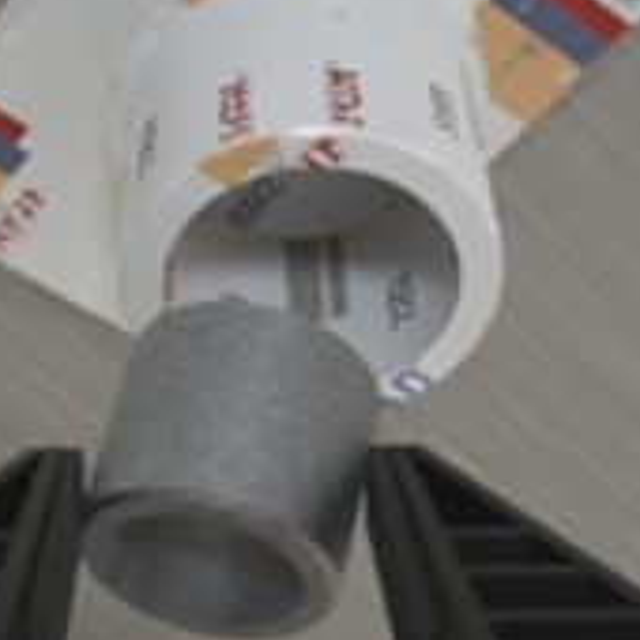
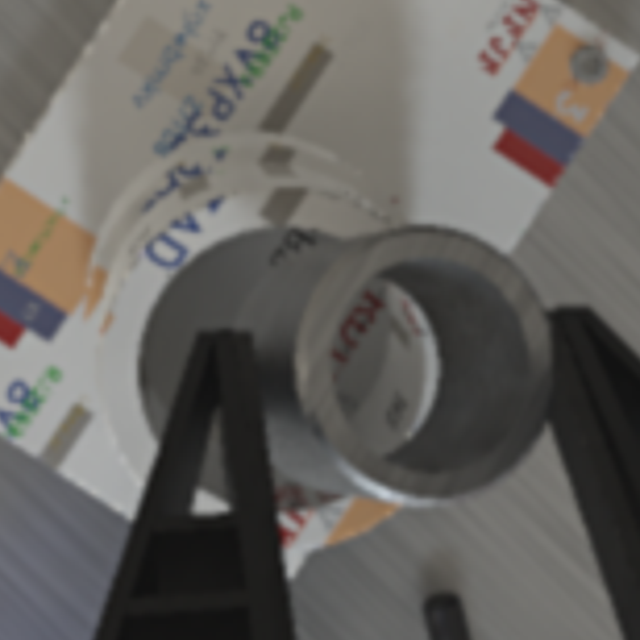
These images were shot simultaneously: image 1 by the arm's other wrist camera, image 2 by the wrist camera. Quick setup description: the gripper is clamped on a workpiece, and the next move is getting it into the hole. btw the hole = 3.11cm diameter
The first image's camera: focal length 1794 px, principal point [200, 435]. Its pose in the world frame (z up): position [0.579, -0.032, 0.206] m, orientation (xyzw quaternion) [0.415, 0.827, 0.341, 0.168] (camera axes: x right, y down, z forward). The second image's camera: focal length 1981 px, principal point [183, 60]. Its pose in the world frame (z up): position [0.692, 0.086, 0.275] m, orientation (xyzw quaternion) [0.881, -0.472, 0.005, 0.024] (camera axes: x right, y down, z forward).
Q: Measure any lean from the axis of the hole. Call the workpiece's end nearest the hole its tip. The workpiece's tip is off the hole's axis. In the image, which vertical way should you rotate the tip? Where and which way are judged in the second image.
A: Up
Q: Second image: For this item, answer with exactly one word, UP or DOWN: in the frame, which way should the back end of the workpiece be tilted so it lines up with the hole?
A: DOWN
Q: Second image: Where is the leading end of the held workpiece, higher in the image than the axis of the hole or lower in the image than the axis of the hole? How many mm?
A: higher, 3 mm
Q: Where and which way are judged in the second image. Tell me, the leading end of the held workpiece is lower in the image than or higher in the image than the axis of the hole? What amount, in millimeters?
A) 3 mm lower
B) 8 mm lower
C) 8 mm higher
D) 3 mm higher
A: D
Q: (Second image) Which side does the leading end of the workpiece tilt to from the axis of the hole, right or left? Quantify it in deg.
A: left, 13°
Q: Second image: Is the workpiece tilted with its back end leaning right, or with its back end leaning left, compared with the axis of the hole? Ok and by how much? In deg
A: right, 13°
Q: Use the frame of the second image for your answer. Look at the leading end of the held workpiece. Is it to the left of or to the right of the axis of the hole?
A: right
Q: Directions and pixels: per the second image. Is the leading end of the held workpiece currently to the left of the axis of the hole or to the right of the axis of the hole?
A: right
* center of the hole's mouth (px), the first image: [311, 288]
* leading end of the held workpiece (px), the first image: [255, 384]
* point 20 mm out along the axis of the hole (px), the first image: [321, 423]
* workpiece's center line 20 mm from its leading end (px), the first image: [210, 551]
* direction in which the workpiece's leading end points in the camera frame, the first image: [0.23, -0.80, 0.56]
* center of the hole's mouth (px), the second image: [281, 370]
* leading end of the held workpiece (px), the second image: [349, 366]
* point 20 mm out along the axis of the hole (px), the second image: [298, 409]
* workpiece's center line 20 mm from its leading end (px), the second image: [422, 364]
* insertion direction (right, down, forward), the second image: [-0.03, -0.04, 1.00]
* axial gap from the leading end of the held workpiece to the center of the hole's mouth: 12 mm
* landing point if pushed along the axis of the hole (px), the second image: [336, 344]
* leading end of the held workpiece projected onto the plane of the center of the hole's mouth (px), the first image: [252, 306]
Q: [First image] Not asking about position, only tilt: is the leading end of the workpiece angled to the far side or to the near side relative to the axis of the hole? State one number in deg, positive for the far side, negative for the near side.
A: -9
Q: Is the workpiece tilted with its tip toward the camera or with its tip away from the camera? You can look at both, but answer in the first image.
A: It's tilted 9° with its tip toward the camera.
